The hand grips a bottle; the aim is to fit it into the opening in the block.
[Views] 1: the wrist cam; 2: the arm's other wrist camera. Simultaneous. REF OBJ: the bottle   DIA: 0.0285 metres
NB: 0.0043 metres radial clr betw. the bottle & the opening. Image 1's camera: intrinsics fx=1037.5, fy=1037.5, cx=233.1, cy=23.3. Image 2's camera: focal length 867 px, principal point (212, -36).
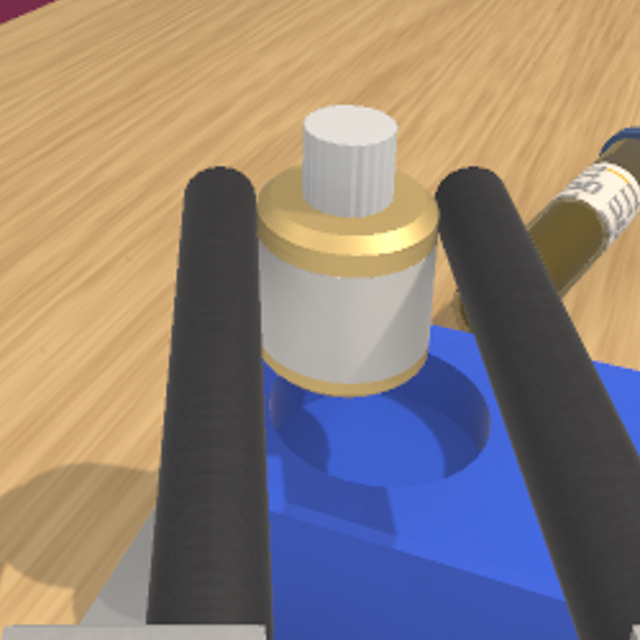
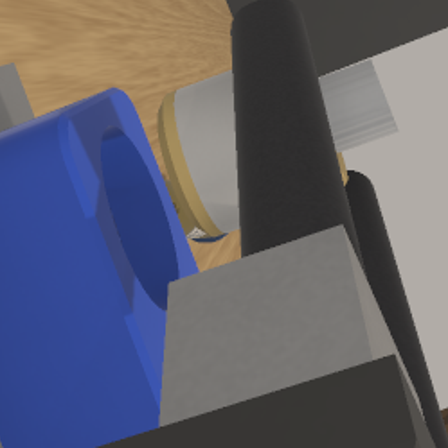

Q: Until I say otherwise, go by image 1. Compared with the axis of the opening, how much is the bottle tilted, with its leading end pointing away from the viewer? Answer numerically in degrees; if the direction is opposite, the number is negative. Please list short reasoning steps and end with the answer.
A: If it were straight, the bottle would be seen about 55° from end-on
It's seen about 53° from end-on
Its back end leans 55 - 53 = 2° toward the viewer, so its leading end points away from the viewer
=> 2
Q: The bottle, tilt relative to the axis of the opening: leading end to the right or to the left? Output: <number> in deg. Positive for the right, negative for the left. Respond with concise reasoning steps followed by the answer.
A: Leading end at (340, 347)
30 mm back along its center line: (347, 187)
If it were straight, that would be at (346, 184)
The difference has a component of 1.7 px to the right
At about 6.42 px/mm, that's 1.7 / 6.42 = 0.3 mm
Its back end leans asin(0.3 / 30) = 1° that way, so its leading end points to the left
=> -1
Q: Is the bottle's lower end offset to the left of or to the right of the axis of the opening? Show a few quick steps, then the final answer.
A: Leading end at (340, 347), opening at (378, 407)
Gap along the axis ≈ 11.6 mm
Pushed straight in, it lands at (338, 405)
Its miss has a component of 39.7 px to the left
Scale that way ≈ 5.96 px/mm
Offset = 39.7 / 5.96 = 6.7 mm
=> left
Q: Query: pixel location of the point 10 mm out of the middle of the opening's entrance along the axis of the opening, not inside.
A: (380, 356)
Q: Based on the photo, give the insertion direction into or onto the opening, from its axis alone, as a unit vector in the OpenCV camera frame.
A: [0.00, 0.95, 0.31]
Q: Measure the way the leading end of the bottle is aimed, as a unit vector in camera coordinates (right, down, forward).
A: [0.00, 0.94, 0.35]
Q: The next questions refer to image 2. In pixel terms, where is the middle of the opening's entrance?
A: (141, 215)
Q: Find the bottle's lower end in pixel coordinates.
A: (182, 166)
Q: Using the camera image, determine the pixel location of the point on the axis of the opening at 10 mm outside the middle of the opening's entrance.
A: (188, 197)
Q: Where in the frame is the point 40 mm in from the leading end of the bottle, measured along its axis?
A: (380, 96)
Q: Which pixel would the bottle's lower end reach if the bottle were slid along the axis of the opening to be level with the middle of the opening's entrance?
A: (127, 187)
